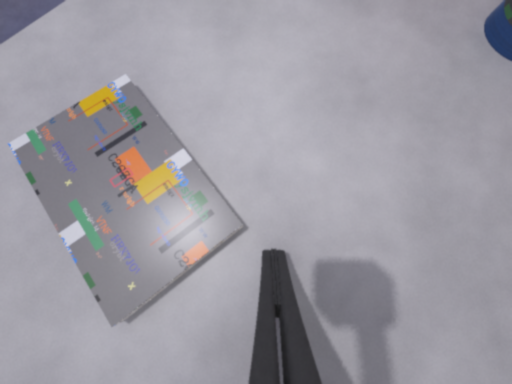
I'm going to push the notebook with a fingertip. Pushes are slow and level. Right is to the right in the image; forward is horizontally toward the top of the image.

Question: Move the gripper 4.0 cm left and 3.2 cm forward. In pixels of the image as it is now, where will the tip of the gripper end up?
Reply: [205, 199]

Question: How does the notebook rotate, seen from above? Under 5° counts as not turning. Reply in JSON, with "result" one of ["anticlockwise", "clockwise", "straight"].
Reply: {"result": "anticlockwise"}

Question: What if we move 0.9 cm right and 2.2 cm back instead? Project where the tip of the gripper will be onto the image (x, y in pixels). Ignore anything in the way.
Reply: [291, 297]

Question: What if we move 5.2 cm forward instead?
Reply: [271, 167]

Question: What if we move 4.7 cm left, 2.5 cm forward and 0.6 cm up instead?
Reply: [188, 208]
